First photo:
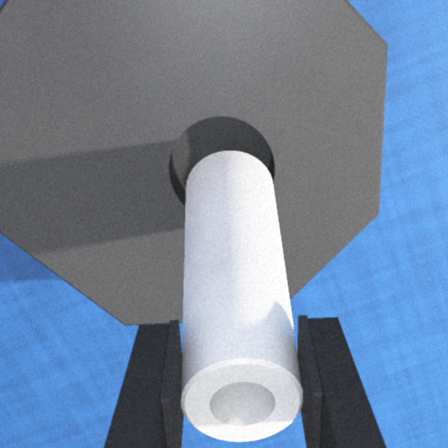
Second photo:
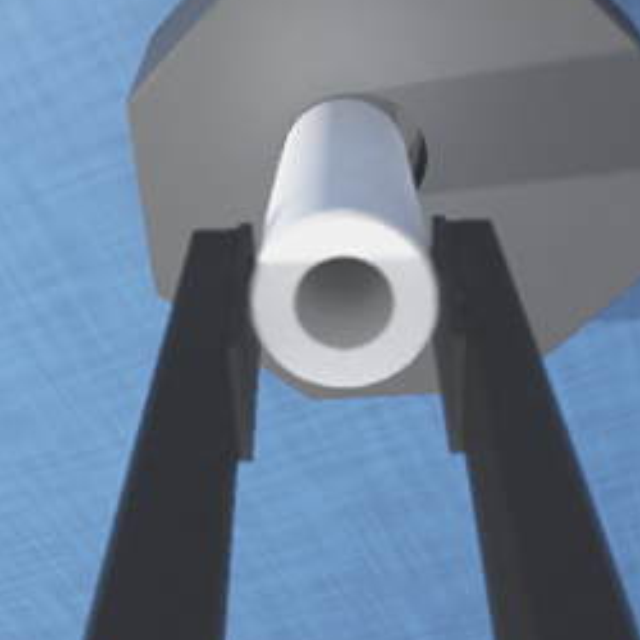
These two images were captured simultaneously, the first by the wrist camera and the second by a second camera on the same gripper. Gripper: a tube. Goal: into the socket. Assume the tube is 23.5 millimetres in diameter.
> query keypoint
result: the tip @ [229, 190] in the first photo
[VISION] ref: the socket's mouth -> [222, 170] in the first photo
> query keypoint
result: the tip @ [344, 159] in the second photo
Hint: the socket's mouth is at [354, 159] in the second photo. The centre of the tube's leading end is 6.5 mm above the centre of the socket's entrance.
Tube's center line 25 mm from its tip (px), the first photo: [233, 244]
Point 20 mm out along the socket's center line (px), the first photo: [221, 193]
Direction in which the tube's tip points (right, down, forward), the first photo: [-0.05, -0.69, 0.72]
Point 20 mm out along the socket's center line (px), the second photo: [357, 210]
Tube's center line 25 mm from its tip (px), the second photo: [344, 193]
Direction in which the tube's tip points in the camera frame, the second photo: [-0.02, -0.32, 0.95]
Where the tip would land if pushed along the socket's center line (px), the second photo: [344, 144]
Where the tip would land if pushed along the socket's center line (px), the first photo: [229, 183]

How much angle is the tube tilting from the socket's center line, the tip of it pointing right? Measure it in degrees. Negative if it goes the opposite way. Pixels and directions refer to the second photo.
+1

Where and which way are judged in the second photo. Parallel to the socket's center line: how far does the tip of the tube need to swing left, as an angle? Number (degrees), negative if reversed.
+1

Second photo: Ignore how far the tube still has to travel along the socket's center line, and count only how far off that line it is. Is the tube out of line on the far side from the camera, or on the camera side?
On the camera side, 3.6 mm.

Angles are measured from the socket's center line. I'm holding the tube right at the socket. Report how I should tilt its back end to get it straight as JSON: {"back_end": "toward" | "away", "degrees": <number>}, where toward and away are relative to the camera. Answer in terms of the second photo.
{"back_end": "away", "degrees": 14}

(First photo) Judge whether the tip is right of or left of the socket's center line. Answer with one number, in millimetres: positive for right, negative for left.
+2.0

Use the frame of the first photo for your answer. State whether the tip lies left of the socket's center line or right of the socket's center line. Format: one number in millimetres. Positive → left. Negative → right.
-2.0
